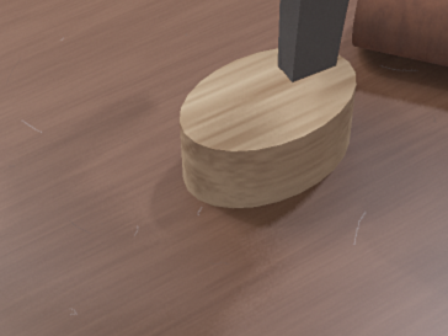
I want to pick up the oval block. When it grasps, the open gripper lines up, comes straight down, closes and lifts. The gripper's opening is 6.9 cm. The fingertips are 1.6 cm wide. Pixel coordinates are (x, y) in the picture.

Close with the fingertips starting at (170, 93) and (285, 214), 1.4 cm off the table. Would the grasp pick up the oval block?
Yes.
